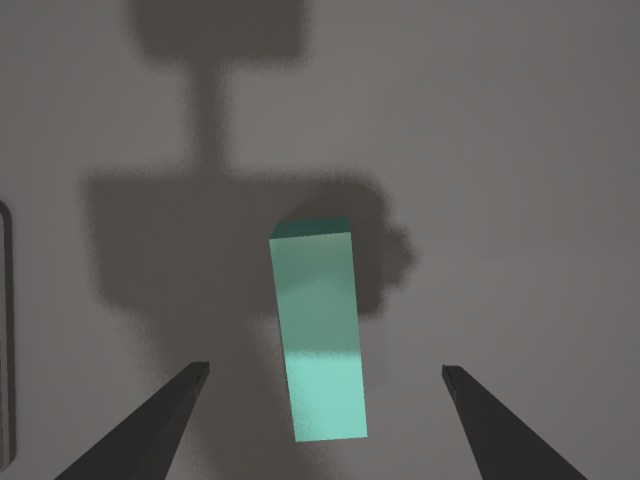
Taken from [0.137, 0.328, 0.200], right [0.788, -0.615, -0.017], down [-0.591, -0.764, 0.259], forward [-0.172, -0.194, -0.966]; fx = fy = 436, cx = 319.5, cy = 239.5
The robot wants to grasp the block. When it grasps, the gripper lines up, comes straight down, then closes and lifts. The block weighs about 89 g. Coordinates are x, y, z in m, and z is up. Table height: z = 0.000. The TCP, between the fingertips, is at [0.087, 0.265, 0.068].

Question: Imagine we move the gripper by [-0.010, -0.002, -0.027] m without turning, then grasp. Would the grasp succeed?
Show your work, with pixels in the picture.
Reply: Open fingertips: [212, 347] and [407, 350]
Their height above the table: 0.041 m
Way in: clear.
Between the pads: nothing. They close 0.009 m short of it.
Answer: No
